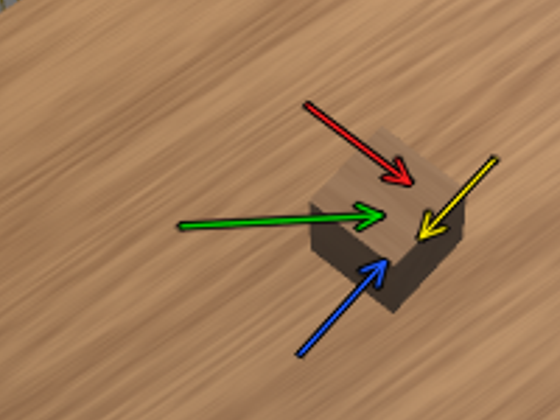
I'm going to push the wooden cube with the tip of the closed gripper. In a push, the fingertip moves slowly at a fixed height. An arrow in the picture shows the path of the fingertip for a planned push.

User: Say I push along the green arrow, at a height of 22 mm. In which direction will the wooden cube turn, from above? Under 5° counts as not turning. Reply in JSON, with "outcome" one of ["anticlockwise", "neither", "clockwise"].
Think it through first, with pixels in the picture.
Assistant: The push goes from (181, 226) to (380, 215).
In the picture, it goes mostly right.
The center of mass is at (387, 220). Projected to the push's height, it's at (387, 215).
The push's line passes through the center of mass.
Pushing right, through the center of mass, slides it with almost no turn.
Answer: {"outcome": "neither"}
